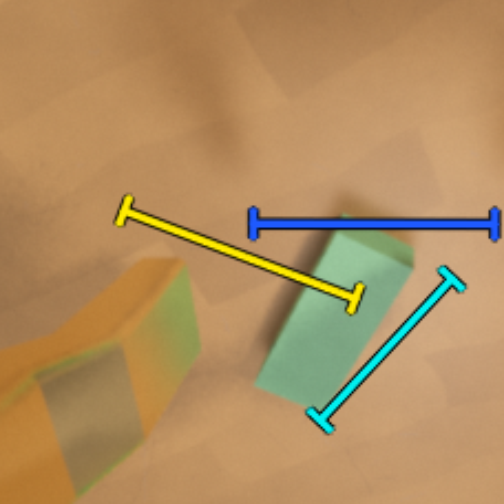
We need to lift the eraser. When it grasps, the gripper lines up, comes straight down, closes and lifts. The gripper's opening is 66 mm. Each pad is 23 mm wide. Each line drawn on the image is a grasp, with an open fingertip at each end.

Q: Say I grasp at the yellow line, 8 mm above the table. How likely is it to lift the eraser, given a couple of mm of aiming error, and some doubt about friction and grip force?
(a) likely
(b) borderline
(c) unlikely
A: c
